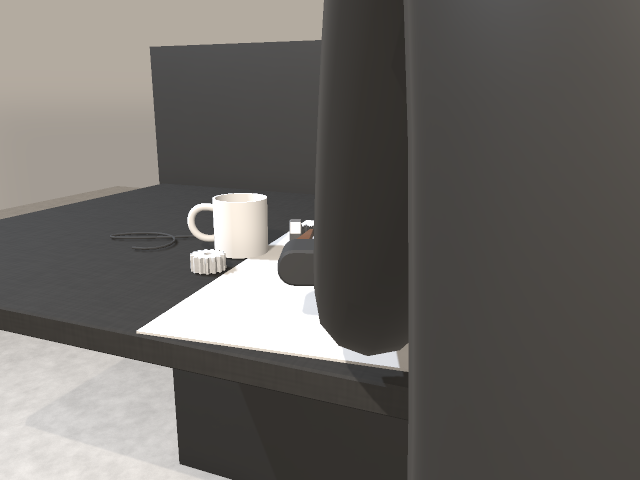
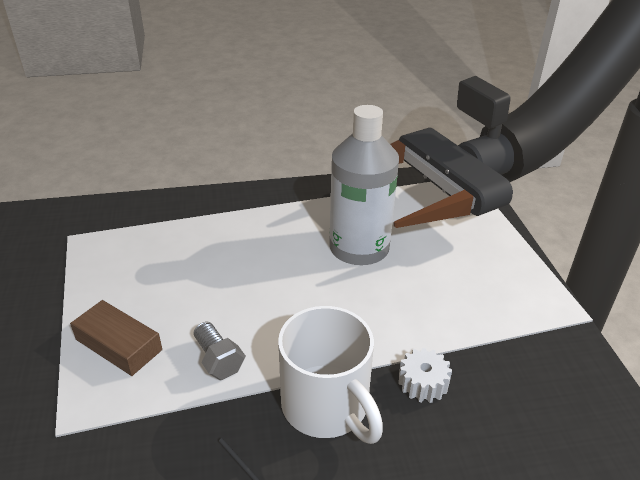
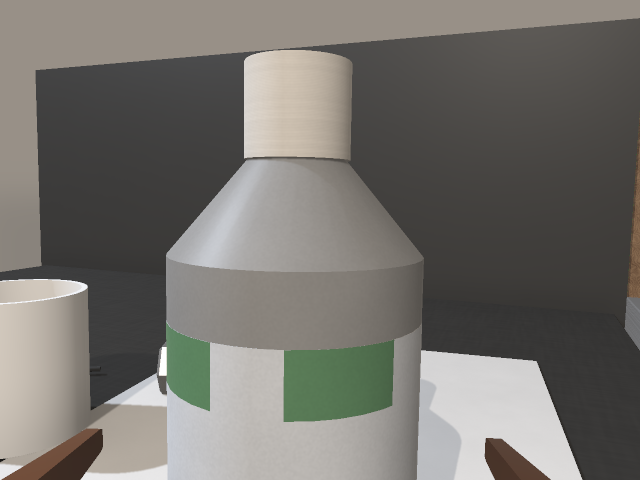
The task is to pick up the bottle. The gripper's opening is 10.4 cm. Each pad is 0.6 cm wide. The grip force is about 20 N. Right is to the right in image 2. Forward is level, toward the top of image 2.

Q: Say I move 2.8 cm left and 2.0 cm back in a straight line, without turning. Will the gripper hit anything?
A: No
